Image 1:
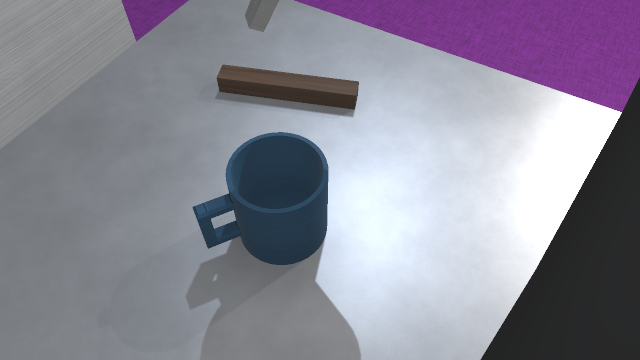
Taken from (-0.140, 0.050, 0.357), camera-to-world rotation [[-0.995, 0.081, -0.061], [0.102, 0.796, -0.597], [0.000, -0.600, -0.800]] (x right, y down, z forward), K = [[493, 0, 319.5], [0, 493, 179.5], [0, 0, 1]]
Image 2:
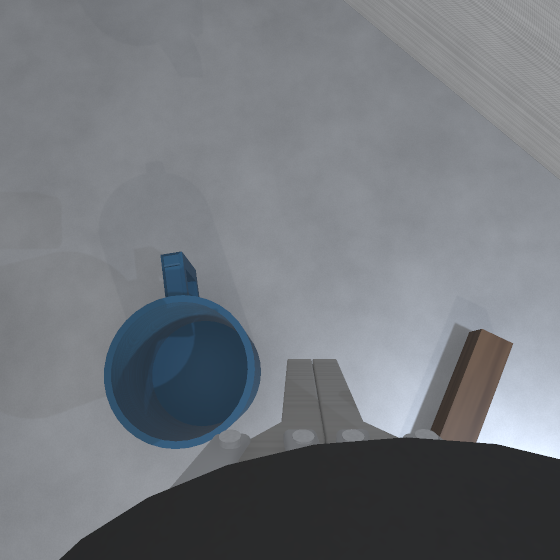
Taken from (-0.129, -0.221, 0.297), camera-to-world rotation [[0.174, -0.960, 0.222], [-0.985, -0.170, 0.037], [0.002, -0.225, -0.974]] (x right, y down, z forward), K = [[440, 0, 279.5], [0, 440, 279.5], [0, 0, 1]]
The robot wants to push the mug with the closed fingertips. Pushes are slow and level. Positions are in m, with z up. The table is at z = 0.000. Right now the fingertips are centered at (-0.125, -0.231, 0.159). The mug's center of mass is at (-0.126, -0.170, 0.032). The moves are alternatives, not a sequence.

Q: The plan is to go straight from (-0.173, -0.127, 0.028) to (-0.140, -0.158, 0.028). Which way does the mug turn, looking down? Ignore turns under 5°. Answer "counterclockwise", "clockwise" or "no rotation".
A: no rotation

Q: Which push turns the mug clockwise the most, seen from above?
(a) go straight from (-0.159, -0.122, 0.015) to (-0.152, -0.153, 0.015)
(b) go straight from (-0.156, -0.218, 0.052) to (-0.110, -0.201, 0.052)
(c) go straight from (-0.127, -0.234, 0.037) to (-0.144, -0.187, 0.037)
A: (c)

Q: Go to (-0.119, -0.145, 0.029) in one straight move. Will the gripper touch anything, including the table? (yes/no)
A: yes
